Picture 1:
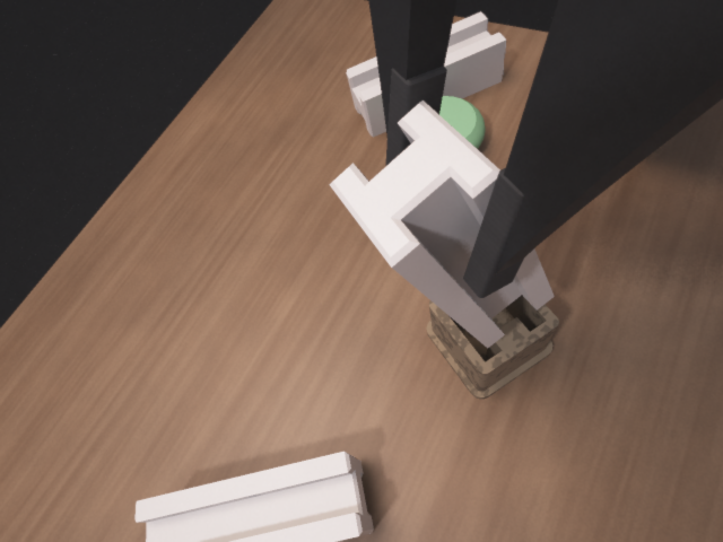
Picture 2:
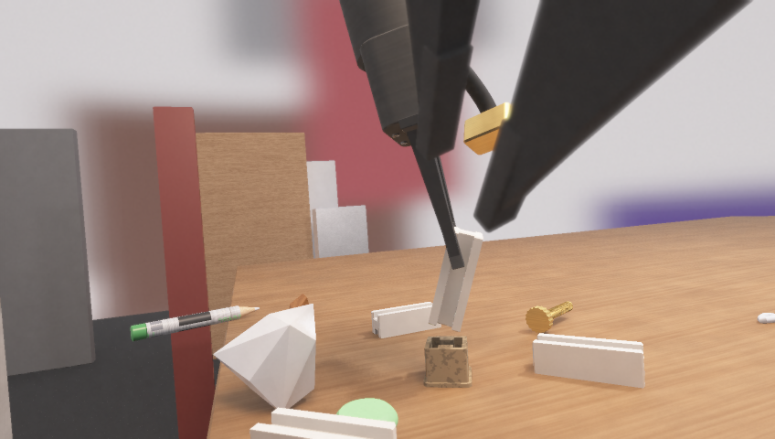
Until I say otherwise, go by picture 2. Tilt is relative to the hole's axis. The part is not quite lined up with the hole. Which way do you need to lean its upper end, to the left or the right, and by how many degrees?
To the left, 17°
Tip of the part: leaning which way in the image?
Left
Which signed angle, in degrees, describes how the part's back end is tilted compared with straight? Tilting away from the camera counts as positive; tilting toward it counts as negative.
-6°
